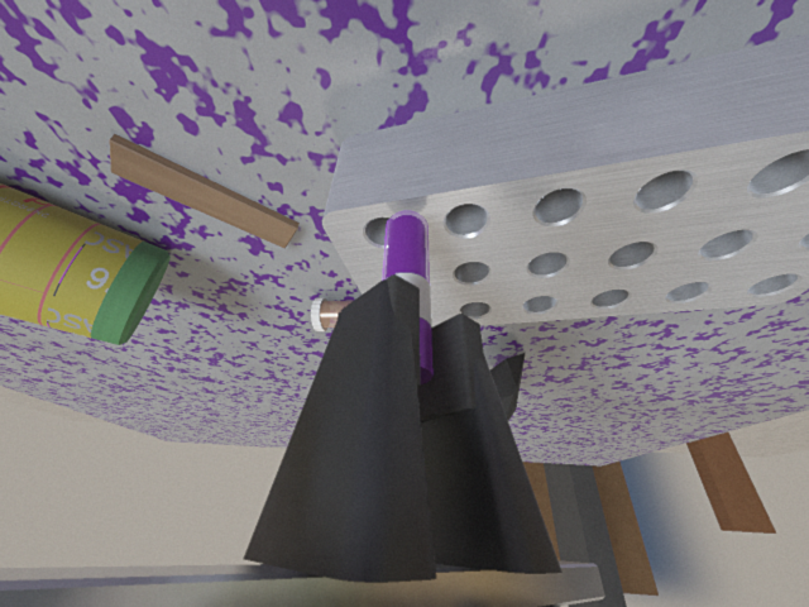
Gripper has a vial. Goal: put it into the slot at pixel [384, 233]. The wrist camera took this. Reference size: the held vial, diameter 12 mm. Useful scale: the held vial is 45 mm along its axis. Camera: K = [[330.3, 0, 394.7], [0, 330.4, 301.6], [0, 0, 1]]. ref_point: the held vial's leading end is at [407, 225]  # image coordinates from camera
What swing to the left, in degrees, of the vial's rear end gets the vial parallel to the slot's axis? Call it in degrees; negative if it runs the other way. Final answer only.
1
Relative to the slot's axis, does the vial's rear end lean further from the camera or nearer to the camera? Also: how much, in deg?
nearer, 2°
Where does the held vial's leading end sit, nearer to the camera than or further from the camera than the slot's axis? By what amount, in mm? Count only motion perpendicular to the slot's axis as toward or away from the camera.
nearer, 10.9 mm
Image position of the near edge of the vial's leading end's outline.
[408, 210]
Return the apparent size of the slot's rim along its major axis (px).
39 px
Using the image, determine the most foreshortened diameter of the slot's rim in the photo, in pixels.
28 px
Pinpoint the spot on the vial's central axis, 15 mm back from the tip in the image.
[406, 265]
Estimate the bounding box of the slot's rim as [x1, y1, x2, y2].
[365, 219, 403, 247]
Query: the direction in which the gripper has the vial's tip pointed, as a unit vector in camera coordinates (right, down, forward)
[0.04, -0.82, 0.57]
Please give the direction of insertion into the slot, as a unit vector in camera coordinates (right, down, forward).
[0.05, -0.83, 0.55]
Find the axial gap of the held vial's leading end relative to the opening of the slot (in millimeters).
6.9 mm
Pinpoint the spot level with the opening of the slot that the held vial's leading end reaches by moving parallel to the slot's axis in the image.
[407, 209]
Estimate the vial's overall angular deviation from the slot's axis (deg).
2°
